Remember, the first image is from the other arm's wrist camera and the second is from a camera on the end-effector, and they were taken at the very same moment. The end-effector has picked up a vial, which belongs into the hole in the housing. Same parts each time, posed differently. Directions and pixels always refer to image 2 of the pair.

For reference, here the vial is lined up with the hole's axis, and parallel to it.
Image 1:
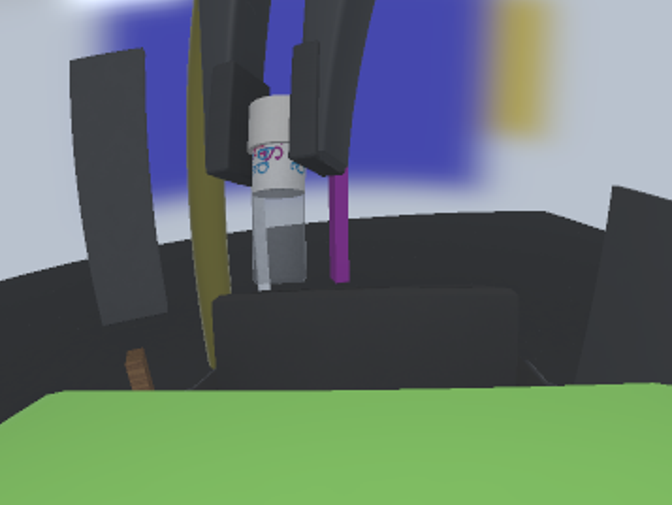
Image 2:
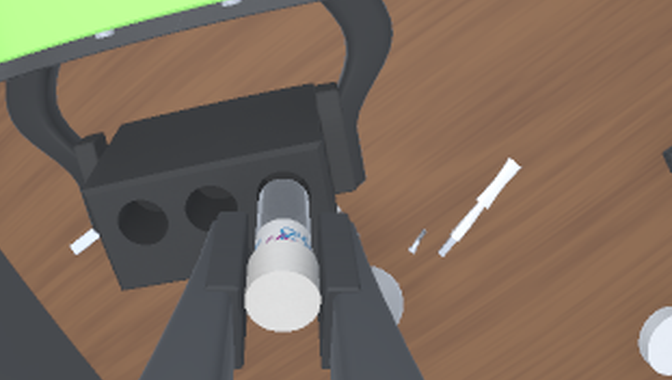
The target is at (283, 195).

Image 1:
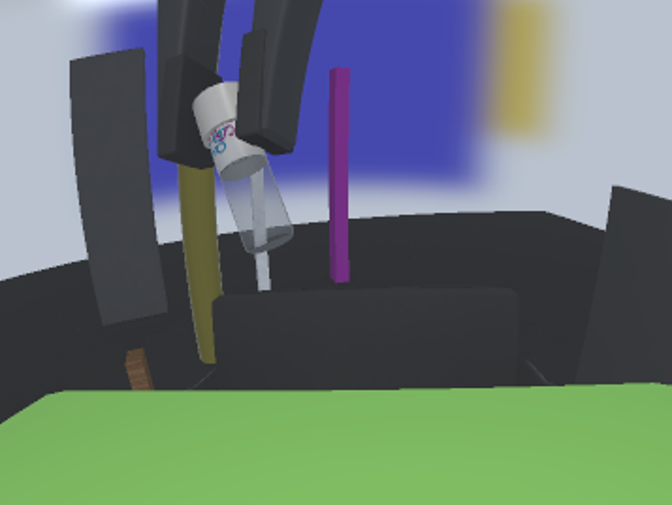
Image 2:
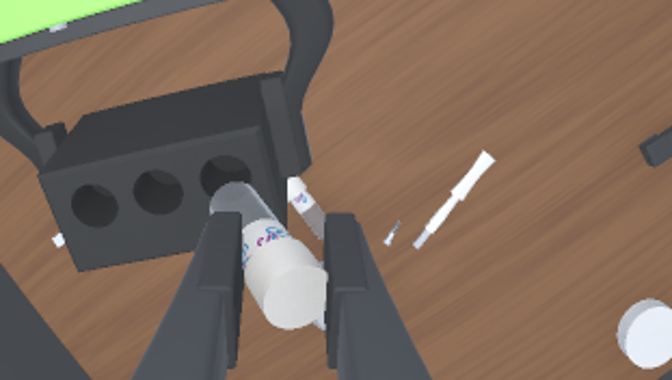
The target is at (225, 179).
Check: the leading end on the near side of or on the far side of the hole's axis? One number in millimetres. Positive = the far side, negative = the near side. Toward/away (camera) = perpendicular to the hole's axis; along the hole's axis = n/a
+0.6

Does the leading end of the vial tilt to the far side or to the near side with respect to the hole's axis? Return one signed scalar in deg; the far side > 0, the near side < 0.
+5

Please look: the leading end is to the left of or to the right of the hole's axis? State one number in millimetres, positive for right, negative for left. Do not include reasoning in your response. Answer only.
+2.8

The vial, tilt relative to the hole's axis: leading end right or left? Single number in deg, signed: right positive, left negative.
-21

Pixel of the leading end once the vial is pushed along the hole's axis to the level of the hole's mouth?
(235, 182)

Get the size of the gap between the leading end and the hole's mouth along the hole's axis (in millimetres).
11.3 mm

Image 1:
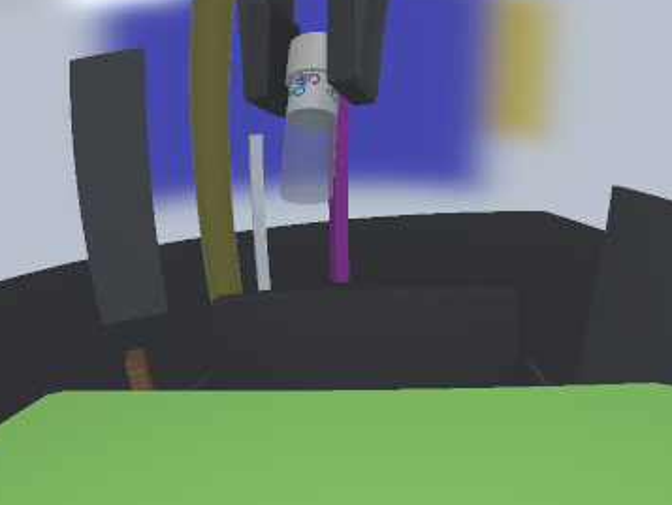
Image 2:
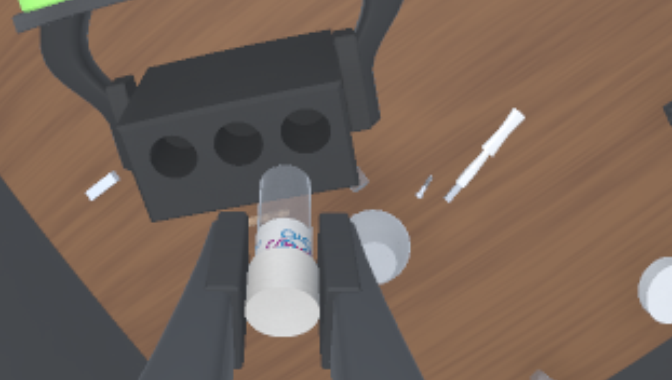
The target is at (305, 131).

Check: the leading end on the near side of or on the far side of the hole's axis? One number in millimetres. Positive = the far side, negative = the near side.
+3.6

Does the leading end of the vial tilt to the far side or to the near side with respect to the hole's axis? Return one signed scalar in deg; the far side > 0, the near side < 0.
-6

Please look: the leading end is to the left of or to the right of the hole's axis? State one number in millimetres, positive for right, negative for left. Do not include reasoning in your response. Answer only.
-5.6

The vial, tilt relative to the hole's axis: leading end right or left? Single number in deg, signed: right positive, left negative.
+1

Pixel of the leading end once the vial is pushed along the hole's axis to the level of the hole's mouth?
(285, 143)

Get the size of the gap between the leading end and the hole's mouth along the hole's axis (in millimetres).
21.8 mm

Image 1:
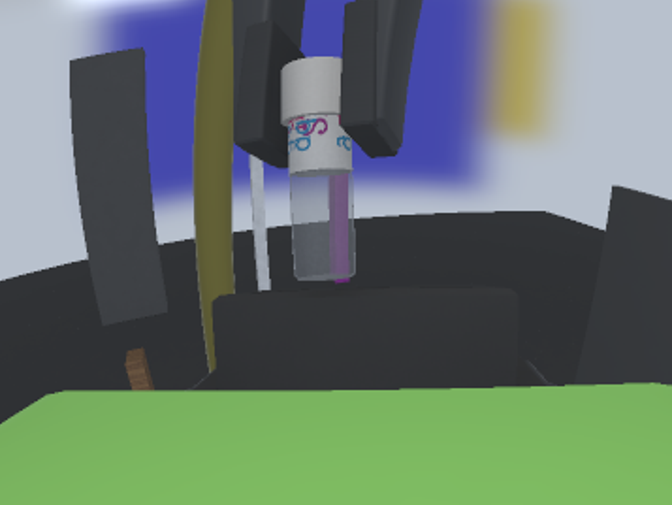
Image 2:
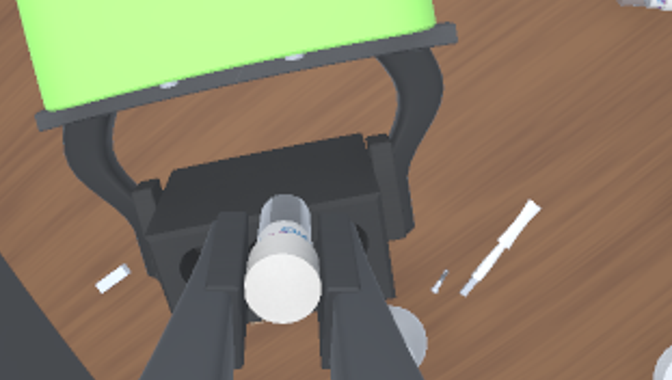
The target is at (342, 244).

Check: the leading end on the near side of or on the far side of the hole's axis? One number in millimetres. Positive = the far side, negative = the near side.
-10.9

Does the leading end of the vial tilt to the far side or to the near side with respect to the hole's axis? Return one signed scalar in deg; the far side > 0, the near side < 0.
+7

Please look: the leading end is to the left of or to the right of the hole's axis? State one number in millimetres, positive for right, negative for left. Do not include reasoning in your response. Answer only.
-14.3

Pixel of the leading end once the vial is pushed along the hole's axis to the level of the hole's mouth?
(285, 211)

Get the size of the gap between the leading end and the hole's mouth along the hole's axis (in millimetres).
2.7 mm
